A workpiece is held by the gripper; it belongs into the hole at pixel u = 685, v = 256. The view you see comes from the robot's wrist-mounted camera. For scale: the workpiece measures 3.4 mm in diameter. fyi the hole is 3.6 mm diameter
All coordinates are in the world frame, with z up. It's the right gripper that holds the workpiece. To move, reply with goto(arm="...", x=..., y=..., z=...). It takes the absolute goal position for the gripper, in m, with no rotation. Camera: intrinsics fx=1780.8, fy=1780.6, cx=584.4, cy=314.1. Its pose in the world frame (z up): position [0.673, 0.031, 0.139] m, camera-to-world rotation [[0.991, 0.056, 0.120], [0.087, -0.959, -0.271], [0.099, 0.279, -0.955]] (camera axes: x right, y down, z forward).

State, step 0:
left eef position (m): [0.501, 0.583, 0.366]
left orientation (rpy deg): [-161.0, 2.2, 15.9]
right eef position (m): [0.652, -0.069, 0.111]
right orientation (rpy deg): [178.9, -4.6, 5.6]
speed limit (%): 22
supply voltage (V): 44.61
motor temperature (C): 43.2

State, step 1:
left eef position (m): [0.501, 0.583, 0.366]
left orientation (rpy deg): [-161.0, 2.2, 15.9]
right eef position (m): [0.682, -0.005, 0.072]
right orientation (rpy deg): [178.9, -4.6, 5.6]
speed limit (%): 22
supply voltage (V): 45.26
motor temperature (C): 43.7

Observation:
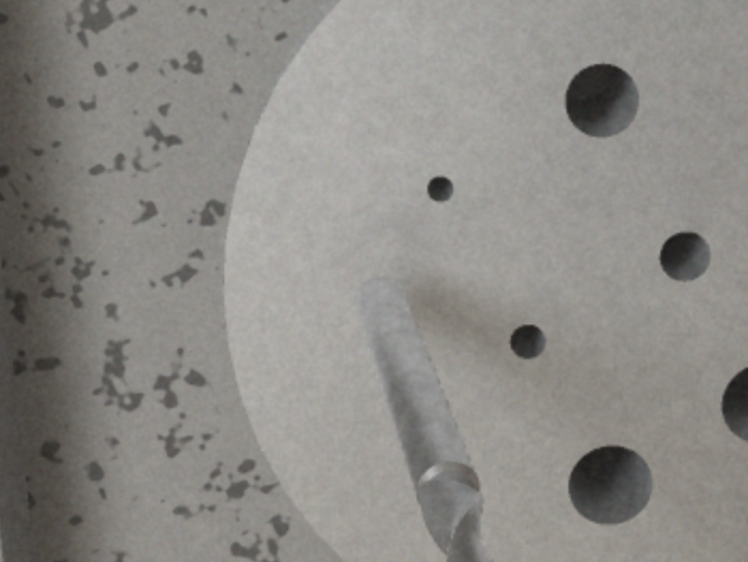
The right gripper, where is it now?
[0.682, -0.005, 0.072]

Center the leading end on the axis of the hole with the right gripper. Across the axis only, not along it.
goto(arm="right", x=0.703, y=-0.002, z=0.072)

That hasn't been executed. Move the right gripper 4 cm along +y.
goto(arm="right", x=0.682, y=0.035, z=0.072)
